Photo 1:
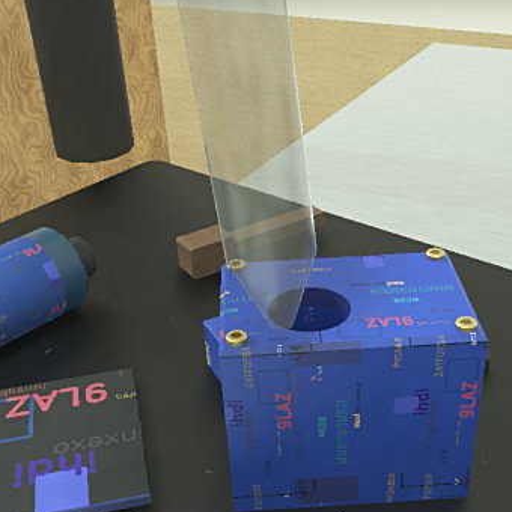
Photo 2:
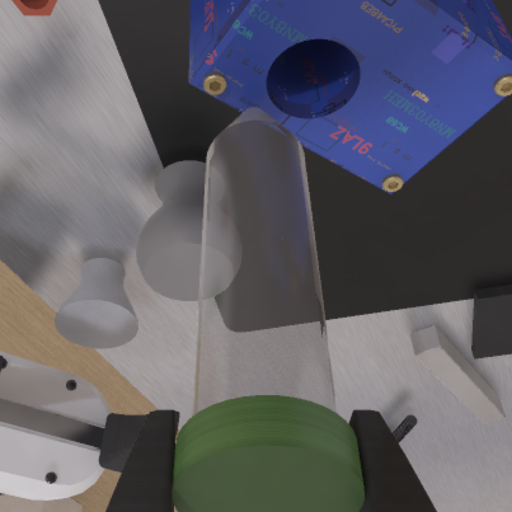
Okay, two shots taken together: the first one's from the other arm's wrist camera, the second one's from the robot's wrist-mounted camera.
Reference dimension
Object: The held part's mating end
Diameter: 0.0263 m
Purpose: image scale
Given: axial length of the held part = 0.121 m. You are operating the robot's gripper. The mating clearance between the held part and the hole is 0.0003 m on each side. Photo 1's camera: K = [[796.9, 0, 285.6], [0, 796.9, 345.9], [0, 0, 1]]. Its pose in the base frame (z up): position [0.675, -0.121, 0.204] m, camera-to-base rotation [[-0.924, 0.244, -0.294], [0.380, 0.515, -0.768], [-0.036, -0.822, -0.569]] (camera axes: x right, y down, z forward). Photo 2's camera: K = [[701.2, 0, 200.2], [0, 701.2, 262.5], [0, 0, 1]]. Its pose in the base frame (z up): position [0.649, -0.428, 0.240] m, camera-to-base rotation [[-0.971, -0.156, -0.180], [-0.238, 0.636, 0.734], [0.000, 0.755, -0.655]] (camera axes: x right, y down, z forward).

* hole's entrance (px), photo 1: (309, 308)
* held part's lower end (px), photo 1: (282, 325)
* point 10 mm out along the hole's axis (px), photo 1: (308, 281)
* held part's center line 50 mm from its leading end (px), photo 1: (257, 163)
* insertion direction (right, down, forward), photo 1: [0.04, 0.82, 0.57]
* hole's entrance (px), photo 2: (313, 80)
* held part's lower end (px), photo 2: (253, 117)
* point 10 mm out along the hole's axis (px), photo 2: (316, 101)
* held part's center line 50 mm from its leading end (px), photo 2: (257, 225)
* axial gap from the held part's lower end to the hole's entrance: 5.2 mm
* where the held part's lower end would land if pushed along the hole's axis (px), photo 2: (252, 106)
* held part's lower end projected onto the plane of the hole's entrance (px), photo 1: (283, 339)
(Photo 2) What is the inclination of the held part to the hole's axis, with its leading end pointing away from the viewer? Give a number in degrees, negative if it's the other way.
7
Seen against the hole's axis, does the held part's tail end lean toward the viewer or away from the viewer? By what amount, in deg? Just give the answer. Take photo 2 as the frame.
toward, 7 degrees
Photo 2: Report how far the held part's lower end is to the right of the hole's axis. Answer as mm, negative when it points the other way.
-18.2
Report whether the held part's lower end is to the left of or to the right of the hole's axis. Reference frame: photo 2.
left
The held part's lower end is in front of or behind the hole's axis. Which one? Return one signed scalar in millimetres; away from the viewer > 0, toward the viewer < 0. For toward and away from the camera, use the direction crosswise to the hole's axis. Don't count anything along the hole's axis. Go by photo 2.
5.5
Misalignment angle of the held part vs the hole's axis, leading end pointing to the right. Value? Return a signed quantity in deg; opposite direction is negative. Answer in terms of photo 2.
1
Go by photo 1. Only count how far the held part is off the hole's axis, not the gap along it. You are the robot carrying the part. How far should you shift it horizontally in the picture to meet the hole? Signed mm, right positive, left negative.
+8.5 mm
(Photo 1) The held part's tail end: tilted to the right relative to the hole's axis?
no
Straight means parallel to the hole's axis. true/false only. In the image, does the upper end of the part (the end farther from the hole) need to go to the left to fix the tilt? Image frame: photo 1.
false
